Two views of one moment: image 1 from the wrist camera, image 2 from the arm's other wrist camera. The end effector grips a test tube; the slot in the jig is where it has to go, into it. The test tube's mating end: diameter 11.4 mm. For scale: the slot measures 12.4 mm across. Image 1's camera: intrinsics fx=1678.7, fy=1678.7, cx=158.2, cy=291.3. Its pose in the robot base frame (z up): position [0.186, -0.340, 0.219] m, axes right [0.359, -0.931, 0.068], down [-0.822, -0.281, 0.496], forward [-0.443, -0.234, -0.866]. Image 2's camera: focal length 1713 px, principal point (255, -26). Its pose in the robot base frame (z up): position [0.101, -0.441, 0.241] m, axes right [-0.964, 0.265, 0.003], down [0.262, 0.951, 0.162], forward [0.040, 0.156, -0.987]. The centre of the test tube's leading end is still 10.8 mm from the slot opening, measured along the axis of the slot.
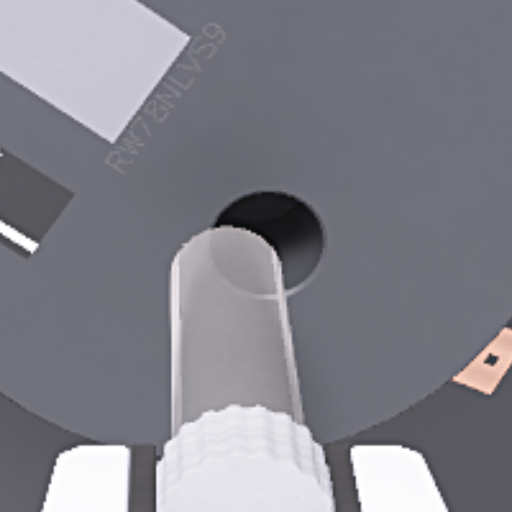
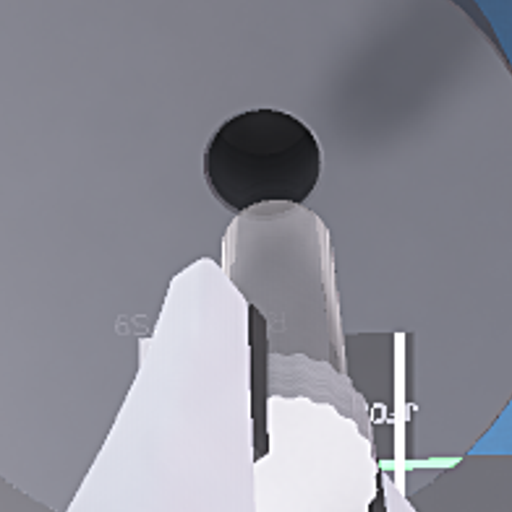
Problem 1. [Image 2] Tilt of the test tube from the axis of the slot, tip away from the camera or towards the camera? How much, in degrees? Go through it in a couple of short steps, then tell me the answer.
If it were straight, the test tube would be seen about 23° from end-on
It's seen about 23° from end-on
Its rear end leans 23 - 23 = 0°
Final answer: 0°

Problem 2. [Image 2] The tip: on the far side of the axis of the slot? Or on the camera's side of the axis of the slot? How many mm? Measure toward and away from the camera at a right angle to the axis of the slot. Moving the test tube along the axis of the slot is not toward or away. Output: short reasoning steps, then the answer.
Image 2: tip at (276, 247), slot at (264, 164)
Image 1: tip at (225, 273), slot at (266, 245)
Let g be the gap along the axis, d the offset away from image 2's camera, and s the offset to the right in image 2
s ≈ 1.0 mm
In image 2 it looks 8.6 mm out along the axis: 0.35 g + 0.94 d - 0.01 s = 8.6
In image 1 it looks 2.2 mm out along the axis: 0.43 g - 0.61 d + 0.66 s = 2.2
Solving: g = 10.8 mm, d = 5.1 mm
Final answer: 5.1 mm to the far side
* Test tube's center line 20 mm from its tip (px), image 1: (233, 370)
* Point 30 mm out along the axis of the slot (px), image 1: (285, 385)
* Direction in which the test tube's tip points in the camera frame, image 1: [0.00, -0.46, 0.89]
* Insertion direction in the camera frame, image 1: [0.00, -0.46, 0.89]
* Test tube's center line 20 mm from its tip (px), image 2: (280, 333)
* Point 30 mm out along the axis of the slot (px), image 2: (267, 278)
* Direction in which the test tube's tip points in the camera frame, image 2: [-0.01, -0.24, 0.97]
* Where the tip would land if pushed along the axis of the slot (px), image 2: (275, 208)
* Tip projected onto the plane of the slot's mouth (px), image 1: (222, 228)

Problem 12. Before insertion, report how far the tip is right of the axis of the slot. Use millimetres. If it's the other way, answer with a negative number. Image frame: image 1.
-4.6

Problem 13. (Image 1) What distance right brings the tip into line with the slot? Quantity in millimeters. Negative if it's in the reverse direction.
4.6

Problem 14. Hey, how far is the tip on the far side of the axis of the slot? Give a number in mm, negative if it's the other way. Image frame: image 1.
-2.6

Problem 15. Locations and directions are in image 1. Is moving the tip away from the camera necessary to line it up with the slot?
Yes
